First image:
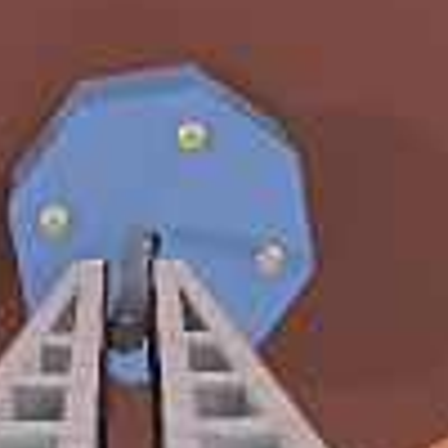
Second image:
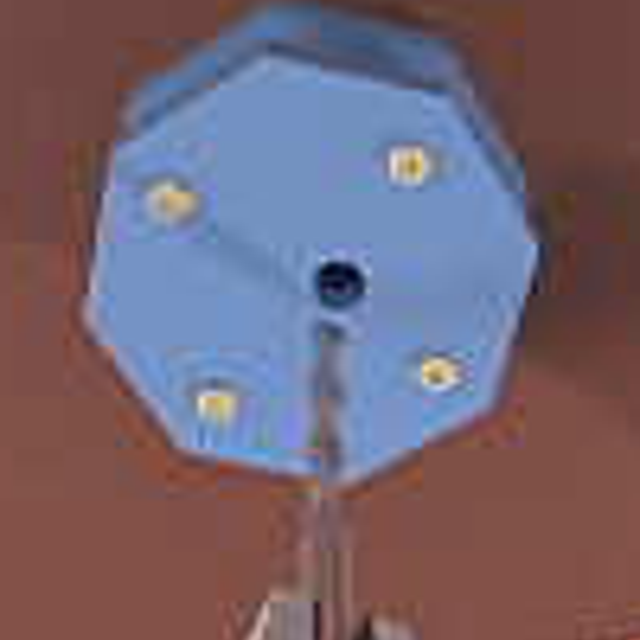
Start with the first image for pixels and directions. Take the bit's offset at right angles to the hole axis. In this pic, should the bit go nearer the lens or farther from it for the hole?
Farther

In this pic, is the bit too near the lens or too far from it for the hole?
Too near

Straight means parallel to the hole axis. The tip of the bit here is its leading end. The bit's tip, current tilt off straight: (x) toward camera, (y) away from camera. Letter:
y

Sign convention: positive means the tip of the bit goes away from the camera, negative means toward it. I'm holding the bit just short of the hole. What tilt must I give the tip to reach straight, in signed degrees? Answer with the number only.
-8

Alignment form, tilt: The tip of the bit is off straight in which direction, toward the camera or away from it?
The tip is off straight by 8° away from the camera.

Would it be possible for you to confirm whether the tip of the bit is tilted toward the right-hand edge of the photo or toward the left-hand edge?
It is tilted toward the right-hand edge.
